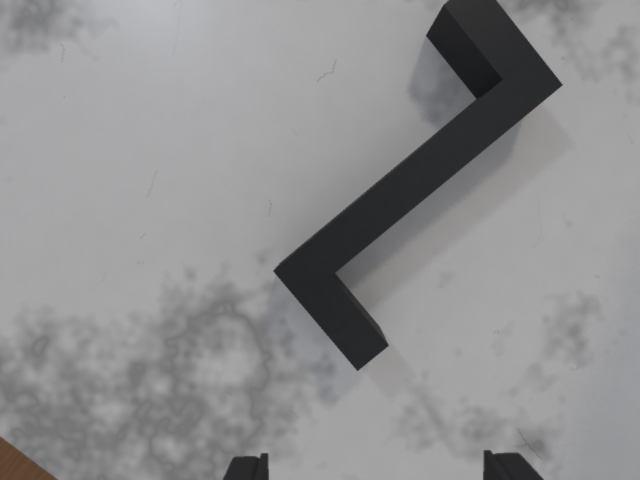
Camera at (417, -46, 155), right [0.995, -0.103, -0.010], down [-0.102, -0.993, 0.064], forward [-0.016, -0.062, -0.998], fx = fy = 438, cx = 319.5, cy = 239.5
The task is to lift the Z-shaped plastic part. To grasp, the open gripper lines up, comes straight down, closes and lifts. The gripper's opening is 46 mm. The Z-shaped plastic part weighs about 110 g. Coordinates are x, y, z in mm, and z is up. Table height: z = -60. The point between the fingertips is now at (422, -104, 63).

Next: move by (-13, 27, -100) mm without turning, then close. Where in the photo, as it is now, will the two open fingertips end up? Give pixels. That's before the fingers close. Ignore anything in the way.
(262, 282) and (366, 280)

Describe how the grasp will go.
It's held firmly, and lifts cleanly.
